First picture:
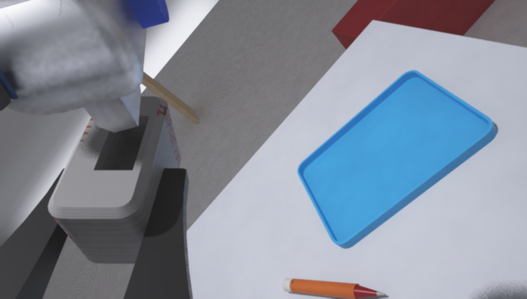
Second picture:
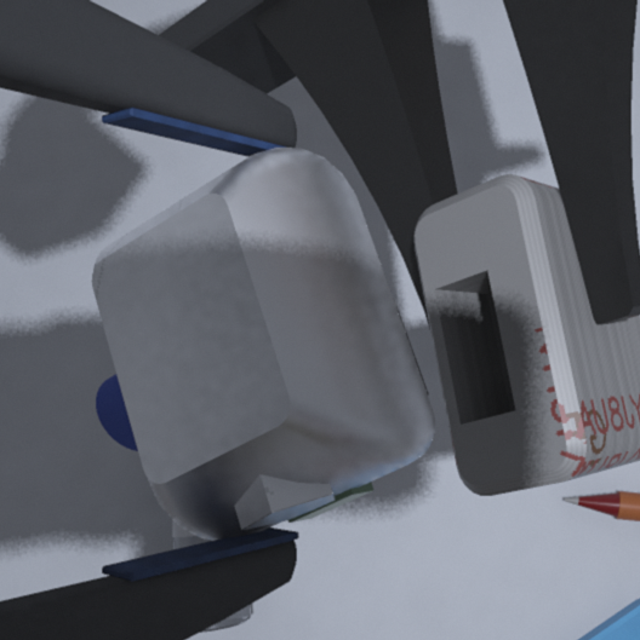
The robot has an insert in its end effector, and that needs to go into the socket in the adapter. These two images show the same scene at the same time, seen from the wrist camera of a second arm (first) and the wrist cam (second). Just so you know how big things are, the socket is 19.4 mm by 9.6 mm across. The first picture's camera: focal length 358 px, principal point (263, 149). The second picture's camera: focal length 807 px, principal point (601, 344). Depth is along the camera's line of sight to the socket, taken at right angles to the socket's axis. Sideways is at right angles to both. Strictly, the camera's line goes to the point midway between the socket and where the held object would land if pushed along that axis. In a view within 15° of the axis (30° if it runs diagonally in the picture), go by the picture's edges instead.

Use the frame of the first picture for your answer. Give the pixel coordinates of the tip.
(128, 110)
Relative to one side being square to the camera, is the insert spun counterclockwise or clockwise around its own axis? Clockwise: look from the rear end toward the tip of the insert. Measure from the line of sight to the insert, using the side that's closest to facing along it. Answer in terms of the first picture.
Clockwise
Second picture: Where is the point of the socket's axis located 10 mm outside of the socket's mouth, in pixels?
(423, 348)
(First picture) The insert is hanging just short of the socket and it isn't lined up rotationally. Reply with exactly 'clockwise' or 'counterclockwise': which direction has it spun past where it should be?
counterclockwise
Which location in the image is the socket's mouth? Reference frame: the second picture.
(473, 348)
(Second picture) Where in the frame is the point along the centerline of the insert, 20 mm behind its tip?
(284, 346)
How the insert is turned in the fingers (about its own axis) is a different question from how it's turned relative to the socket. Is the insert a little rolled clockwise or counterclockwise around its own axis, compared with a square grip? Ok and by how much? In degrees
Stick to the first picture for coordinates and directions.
24.1° counterclockwise
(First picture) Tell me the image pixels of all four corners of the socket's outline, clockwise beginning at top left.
(115, 115), (149, 116), (132, 170), (93, 170)
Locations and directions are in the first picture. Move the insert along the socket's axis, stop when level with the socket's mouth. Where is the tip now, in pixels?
(139, 141)
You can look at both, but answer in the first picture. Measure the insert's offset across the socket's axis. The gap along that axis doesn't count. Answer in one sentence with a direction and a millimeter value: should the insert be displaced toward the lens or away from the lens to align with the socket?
It should be displaced 2.2 mm away from the lens.
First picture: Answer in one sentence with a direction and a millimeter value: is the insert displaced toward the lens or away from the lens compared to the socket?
It is displaced 2.2 mm toward the lens.
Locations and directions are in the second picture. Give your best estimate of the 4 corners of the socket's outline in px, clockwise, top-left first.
(434, 289), (487, 270), (515, 410), (460, 424)
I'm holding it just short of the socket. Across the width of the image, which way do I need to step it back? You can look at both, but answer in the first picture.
To the left.
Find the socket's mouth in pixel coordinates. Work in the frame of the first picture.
(123, 141)
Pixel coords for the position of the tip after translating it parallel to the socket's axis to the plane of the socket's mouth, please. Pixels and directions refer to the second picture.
(449, 354)
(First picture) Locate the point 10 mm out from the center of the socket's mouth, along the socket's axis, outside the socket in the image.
(111, 113)
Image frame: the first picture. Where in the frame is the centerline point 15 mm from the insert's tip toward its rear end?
(95, 58)
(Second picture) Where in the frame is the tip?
(393, 355)
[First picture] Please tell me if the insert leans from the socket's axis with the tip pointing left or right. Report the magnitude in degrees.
10.0° right
